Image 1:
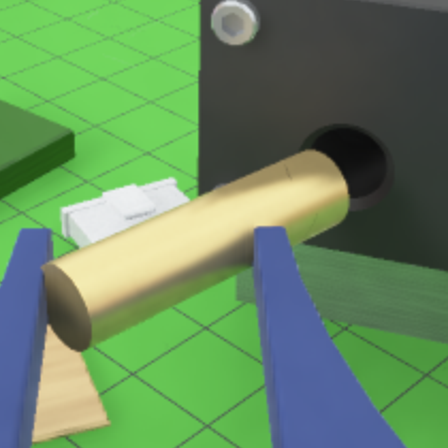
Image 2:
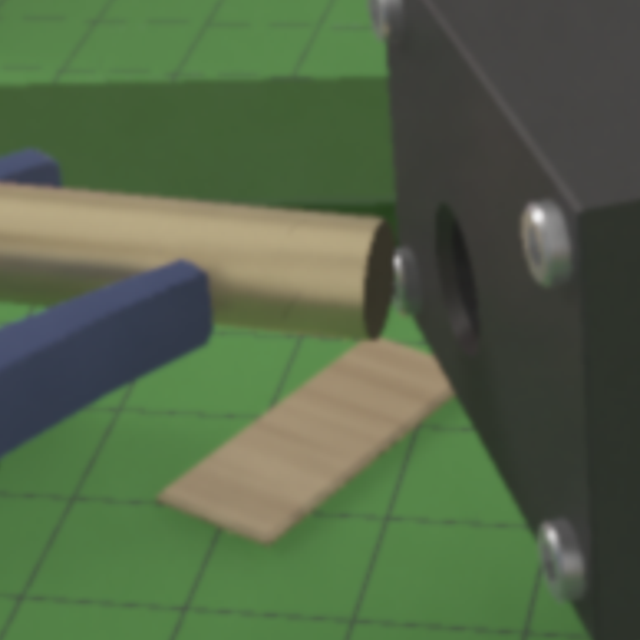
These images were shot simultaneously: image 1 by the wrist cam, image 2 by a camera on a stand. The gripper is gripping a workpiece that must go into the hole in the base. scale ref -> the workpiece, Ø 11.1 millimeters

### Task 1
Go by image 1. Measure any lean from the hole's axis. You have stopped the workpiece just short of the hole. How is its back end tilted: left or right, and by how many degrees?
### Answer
Left, 30°
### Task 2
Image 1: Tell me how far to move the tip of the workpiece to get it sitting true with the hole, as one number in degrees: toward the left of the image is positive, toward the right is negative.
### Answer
30°
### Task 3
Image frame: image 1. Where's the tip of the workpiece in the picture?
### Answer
(318, 188)
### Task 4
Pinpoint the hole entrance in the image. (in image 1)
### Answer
(345, 168)
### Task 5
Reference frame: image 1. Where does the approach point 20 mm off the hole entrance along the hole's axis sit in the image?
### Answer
(312, 243)
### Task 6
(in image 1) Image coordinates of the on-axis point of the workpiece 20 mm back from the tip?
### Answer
(209, 239)
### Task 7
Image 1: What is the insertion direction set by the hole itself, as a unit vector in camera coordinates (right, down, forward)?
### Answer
[0.30, -0.51, 0.80]
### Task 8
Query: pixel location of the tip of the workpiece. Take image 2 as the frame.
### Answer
(379, 280)
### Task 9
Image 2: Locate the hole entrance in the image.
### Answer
(456, 278)
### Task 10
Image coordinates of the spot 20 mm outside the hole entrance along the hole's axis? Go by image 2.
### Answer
(243, 320)
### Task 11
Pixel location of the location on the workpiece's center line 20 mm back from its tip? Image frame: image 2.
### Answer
(174, 260)
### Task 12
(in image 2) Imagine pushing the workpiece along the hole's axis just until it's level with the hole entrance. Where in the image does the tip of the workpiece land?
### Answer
(449, 266)
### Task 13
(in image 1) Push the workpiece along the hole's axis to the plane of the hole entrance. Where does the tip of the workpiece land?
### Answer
(329, 165)
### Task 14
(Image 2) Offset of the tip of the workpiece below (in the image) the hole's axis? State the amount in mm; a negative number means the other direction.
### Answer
-1.2
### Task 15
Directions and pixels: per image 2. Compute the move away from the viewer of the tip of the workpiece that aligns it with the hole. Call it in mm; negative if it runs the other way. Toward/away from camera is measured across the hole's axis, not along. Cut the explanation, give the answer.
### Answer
-2.0
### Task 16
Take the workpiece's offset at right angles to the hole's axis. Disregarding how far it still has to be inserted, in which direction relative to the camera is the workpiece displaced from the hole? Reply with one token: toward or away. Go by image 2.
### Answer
away
